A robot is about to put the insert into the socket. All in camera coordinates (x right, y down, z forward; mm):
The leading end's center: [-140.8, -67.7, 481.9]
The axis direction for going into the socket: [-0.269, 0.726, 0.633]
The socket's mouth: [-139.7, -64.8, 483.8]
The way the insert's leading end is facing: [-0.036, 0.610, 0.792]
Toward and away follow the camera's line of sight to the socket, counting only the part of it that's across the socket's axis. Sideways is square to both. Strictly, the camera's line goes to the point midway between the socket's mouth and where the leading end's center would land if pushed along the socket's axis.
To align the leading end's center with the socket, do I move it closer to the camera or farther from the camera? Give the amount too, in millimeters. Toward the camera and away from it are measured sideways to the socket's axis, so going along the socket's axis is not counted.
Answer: Closer, 0.7 mm
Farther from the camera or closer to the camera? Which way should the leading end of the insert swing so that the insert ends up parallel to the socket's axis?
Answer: Closer
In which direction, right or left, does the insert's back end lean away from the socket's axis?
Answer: Left
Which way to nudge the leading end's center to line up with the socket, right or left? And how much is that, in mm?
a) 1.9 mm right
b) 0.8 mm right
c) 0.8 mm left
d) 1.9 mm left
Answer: a
